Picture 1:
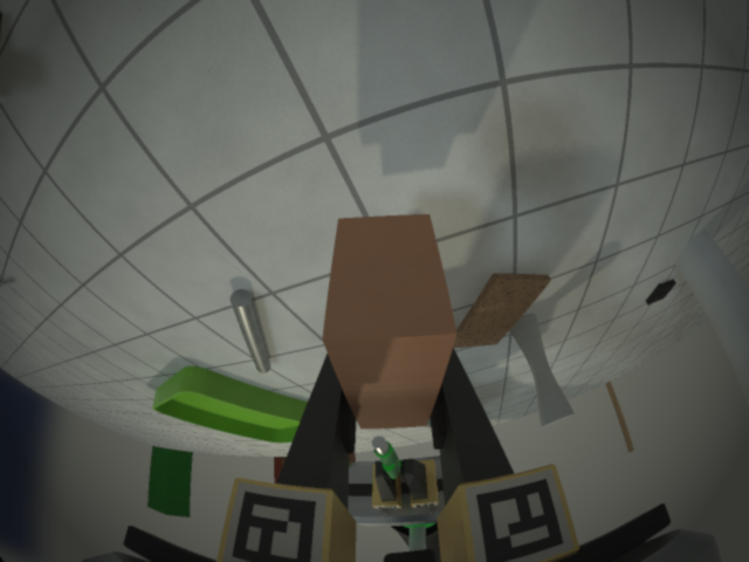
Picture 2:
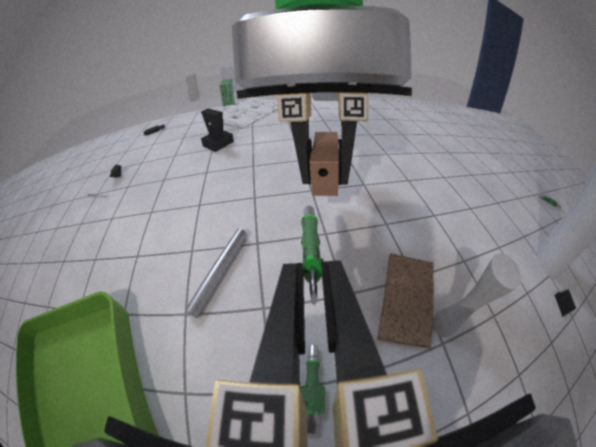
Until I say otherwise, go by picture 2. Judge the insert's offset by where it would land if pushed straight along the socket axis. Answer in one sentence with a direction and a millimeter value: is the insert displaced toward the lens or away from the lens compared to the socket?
It is displaced 2.7 mm toward the lens.
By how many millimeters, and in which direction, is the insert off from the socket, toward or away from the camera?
2.7 mm toward the camera
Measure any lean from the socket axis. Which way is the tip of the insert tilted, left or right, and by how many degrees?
Left, 7 degrees
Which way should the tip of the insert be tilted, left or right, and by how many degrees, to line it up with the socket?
Right, 7 degrees
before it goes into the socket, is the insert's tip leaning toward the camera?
no
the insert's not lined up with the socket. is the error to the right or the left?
to the left
